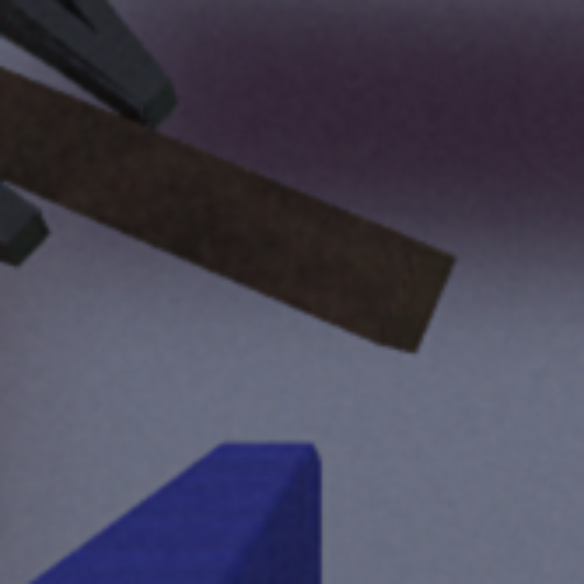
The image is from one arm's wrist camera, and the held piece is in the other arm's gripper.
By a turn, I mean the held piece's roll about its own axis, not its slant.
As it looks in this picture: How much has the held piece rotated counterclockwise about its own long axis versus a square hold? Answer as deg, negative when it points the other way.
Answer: 23
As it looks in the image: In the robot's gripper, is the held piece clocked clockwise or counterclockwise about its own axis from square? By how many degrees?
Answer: counterclockwise, 23°
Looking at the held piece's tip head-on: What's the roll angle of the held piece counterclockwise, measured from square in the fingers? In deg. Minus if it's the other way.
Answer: 23
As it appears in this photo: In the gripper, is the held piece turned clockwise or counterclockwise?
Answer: counterclockwise
